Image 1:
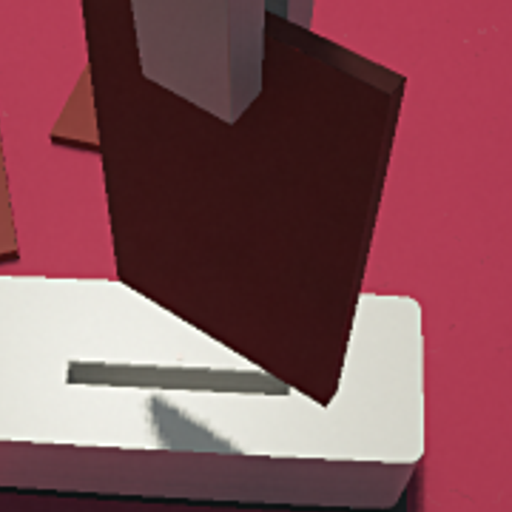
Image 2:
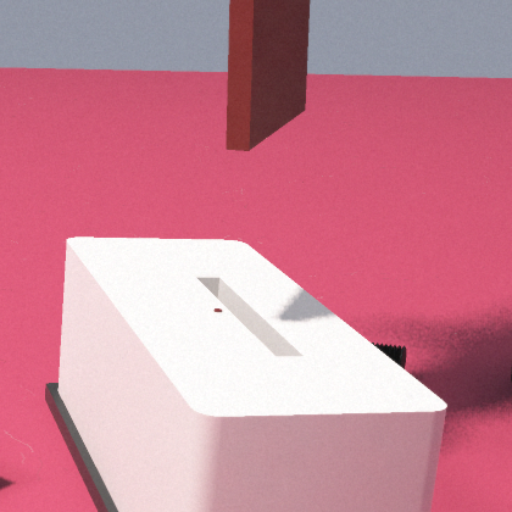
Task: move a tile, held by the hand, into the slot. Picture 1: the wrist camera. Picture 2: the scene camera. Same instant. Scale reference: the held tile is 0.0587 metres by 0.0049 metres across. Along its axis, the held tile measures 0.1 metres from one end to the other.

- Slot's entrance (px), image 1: (178, 378)
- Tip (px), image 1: (224, 335)
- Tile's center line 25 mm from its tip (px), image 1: (225, 275)
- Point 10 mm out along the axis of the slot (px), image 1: (176, 362)
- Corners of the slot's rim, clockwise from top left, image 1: (69, 362), (290, 374), (289, 395), (66, 382)
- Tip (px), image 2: (269, 128)
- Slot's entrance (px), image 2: (245, 311)
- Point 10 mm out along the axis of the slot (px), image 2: (250, 267)
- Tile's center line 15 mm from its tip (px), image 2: (271, 60)
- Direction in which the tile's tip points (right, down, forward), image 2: [-0.02, 0.95, 0.31]
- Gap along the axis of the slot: 39 mm
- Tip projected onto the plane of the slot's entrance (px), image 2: (252, 295)
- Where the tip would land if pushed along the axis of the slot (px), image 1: (224, 400)

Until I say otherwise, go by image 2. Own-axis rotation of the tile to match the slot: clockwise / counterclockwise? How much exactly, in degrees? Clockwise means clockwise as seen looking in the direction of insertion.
32 degrees counterclockwise

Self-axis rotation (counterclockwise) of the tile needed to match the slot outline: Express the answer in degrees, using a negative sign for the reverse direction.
32

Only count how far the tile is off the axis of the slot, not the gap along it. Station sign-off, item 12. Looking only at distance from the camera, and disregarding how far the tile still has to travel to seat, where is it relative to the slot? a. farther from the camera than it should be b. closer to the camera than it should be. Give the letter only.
a

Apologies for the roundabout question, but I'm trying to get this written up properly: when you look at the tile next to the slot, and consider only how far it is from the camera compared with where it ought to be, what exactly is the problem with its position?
It's too far from the camera

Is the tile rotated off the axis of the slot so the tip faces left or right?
Right

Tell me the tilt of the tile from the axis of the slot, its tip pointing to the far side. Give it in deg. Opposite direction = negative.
1

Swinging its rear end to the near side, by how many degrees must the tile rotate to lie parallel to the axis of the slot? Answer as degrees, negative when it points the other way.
-1

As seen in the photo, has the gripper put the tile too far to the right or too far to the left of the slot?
It has put it too far to the right.

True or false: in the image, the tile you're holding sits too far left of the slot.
False

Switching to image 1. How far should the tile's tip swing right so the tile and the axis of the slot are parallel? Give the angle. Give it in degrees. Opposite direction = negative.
1

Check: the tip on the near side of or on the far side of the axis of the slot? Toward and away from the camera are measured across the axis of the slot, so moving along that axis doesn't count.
Near side
